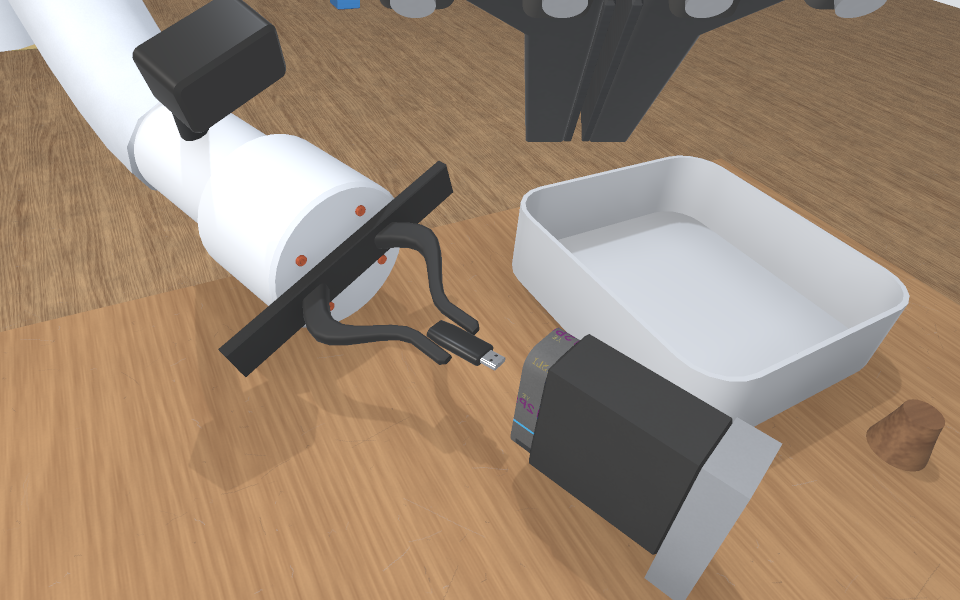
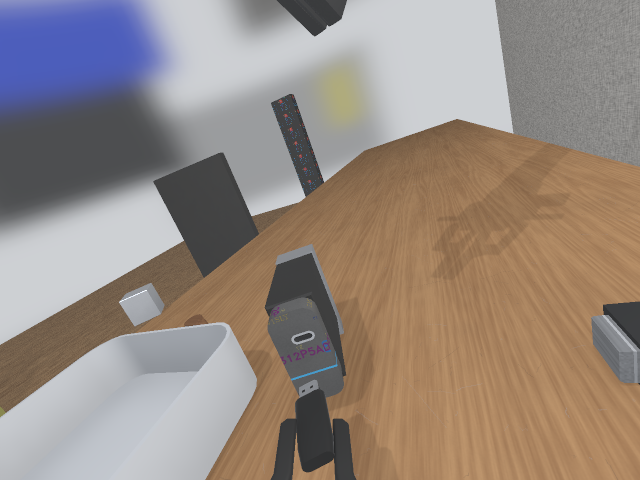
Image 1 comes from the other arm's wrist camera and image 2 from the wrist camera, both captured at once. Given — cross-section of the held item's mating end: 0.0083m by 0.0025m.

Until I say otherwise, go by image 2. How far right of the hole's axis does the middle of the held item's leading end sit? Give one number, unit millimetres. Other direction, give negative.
3

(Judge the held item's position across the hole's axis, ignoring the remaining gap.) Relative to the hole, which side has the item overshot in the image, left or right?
Right

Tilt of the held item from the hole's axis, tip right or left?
Left

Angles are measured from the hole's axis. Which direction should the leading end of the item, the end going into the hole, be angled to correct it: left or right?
right

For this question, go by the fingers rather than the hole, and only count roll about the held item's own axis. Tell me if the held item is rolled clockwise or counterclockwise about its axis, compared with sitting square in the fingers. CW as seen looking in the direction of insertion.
Counterclockwise

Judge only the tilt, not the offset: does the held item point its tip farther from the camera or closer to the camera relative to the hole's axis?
Farther

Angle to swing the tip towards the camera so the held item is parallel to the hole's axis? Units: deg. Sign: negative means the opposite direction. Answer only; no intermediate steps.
2

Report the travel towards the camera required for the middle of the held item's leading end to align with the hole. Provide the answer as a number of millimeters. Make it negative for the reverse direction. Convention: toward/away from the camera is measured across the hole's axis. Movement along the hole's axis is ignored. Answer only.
11

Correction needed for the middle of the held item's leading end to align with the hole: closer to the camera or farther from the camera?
Closer

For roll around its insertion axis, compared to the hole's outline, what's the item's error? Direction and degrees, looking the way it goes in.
Counterclockwise 7°
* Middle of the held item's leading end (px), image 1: (500, 364)
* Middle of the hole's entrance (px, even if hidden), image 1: (535, 368)
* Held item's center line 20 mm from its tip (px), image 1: (458, 341)
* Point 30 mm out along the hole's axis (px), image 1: (473, 328)
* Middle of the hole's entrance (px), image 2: (303, 337)
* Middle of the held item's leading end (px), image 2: (308, 385)
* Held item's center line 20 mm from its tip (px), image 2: (313, 427)
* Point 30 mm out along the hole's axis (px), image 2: (301, 389)
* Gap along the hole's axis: 17 mm
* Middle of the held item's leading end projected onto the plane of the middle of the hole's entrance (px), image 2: (308, 357)
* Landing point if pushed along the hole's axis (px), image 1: (534, 386)
